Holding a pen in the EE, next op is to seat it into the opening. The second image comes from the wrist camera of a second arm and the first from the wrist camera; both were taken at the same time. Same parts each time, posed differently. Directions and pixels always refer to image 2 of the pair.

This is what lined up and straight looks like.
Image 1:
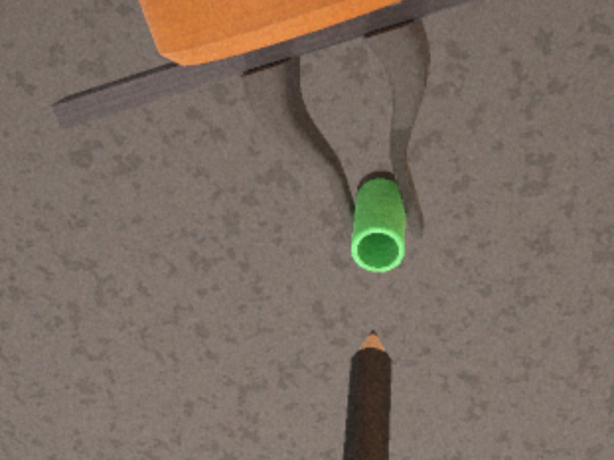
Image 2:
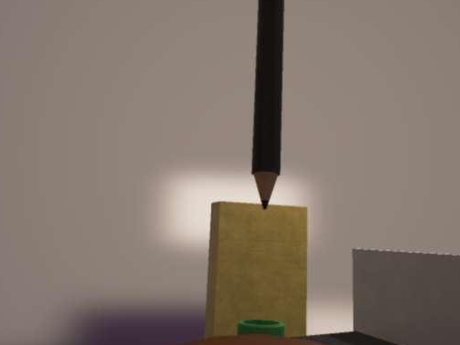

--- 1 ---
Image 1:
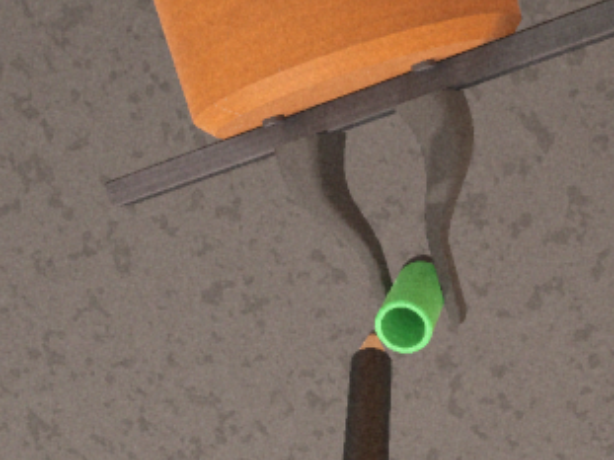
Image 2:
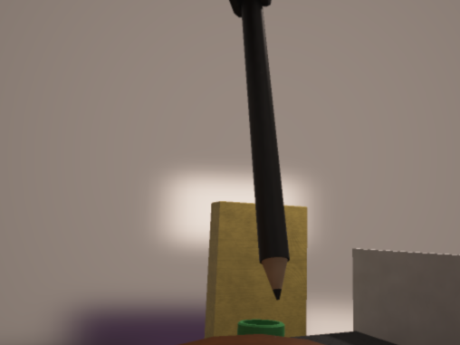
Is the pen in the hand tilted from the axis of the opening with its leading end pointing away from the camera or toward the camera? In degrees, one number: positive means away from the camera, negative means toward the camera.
-15

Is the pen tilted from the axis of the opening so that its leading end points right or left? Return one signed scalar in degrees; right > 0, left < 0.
6

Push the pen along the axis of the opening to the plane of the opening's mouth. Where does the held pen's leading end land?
(277, 324)

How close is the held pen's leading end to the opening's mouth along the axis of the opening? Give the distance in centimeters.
0.59 cm

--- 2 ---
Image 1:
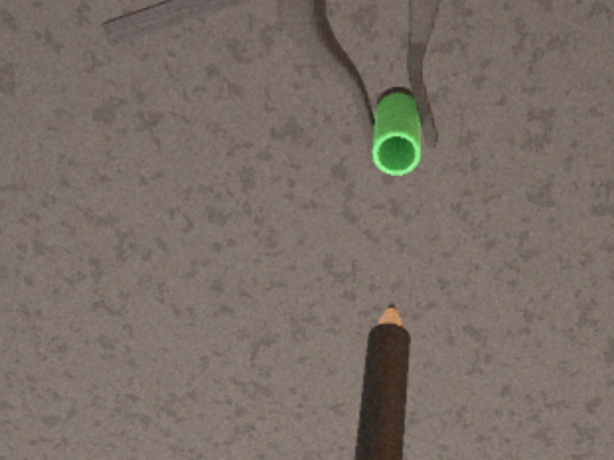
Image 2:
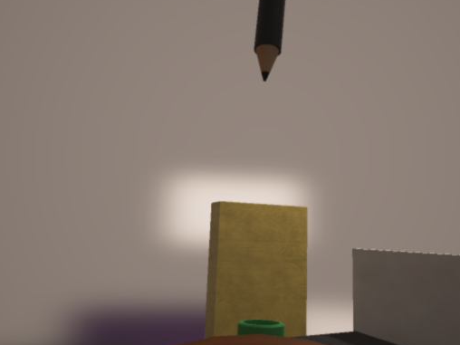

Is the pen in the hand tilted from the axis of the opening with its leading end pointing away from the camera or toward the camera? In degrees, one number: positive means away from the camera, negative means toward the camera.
-3

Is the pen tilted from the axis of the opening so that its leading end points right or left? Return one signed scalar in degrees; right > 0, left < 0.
-3

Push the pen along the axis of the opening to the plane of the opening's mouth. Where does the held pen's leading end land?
(256, 323)

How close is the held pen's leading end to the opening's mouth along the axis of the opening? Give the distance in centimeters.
6.55 cm
